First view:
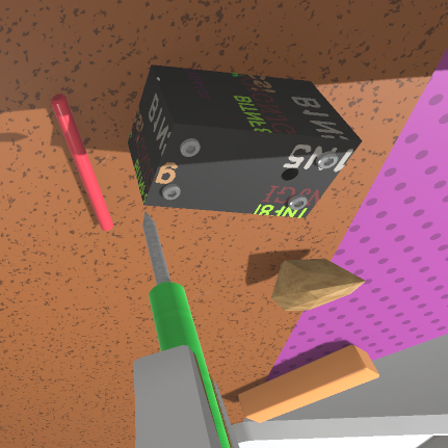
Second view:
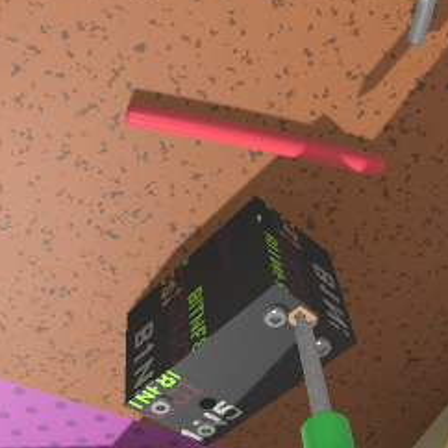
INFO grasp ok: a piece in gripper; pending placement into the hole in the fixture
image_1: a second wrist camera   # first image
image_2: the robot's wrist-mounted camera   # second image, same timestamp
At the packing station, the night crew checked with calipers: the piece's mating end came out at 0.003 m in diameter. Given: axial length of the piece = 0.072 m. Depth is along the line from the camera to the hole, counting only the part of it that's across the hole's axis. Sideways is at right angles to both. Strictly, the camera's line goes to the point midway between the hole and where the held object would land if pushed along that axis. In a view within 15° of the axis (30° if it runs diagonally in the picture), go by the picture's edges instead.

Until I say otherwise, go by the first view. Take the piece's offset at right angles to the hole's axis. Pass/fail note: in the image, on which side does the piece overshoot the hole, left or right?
Left
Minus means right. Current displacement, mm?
33 mm
